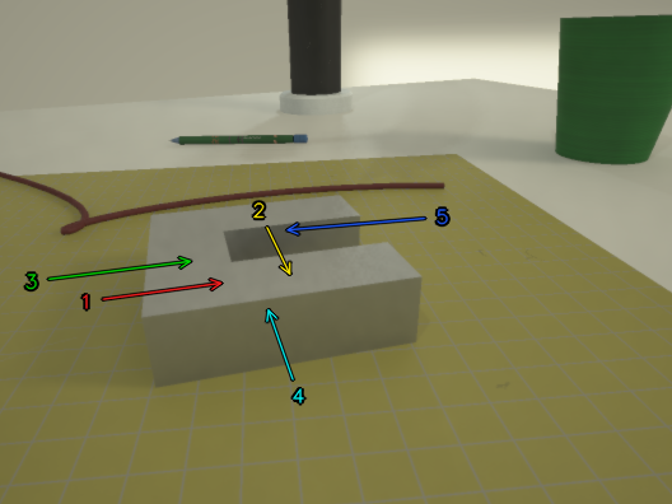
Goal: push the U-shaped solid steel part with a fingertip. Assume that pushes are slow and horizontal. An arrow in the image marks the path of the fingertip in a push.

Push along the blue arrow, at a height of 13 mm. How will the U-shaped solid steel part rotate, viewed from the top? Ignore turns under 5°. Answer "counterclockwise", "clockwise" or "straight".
counterclockwise
